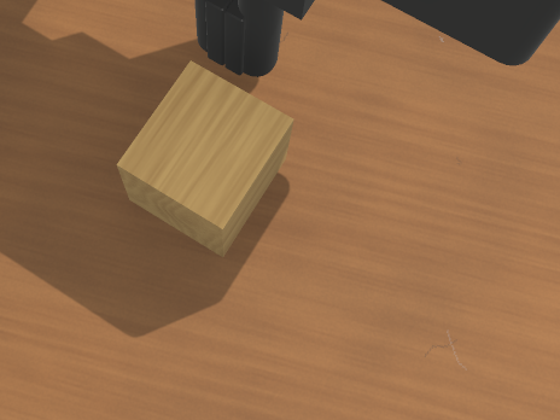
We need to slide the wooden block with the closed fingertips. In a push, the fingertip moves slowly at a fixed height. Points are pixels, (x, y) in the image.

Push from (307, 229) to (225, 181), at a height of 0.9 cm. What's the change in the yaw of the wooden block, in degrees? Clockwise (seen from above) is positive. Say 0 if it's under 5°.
0
